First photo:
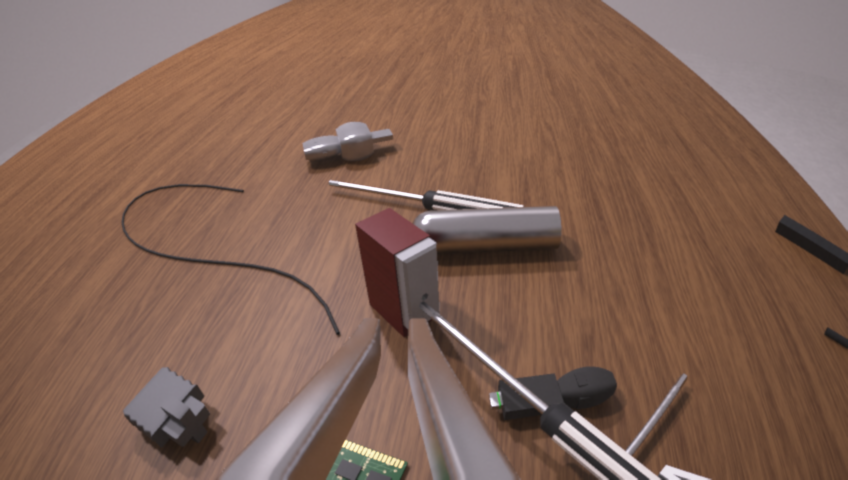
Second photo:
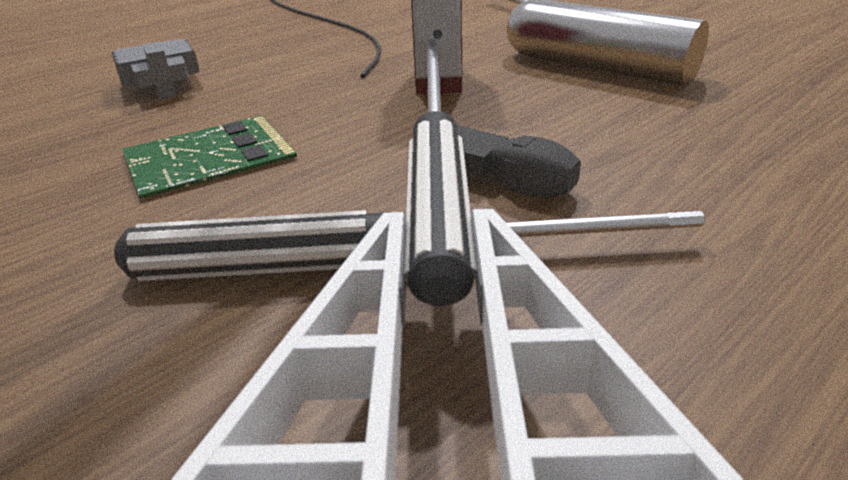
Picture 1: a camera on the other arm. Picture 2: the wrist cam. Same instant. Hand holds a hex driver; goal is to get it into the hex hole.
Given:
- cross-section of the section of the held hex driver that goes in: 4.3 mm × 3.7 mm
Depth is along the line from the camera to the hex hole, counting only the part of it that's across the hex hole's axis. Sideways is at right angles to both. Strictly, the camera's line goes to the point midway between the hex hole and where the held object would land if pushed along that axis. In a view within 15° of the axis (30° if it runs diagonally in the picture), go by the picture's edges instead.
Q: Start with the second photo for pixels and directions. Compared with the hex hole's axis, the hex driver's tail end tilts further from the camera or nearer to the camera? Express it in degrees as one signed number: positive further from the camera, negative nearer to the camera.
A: 1
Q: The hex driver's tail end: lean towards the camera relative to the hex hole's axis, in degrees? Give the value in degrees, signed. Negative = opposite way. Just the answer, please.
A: -1
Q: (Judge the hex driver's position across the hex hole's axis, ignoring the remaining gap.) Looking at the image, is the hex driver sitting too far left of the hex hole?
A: Yes
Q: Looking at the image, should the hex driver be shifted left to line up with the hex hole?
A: No
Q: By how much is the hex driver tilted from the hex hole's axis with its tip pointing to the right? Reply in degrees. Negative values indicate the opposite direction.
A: 0
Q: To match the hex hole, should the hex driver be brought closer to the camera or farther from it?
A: Closer
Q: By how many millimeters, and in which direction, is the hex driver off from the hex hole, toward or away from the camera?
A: 4 mm away from the camera
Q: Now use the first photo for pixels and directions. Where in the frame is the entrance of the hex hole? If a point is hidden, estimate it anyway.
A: (424, 297)
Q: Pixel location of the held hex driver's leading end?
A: (421, 304)
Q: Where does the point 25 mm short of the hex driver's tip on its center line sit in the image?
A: (454, 333)
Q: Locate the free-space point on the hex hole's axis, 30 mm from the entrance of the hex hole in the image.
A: (465, 330)
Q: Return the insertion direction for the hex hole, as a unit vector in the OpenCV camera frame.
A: [-0.62, -0.44, 0.65]
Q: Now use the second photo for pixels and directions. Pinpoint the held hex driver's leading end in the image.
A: (432, 43)
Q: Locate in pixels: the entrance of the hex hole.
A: (437, 34)
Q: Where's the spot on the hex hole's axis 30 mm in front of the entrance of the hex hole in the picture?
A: (438, 56)
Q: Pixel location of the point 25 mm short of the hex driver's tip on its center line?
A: (433, 63)
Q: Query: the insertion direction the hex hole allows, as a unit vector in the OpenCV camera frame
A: [0.01, -0.55, 0.83]
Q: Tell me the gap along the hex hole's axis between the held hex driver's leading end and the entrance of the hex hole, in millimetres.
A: 0
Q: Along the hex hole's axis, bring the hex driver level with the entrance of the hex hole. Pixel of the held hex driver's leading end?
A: (432, 43)
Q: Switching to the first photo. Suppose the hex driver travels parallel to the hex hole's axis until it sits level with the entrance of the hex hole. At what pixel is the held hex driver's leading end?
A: (421, 304)
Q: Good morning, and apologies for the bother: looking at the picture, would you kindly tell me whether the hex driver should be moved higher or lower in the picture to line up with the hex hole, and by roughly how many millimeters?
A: Higher, by 4 mm
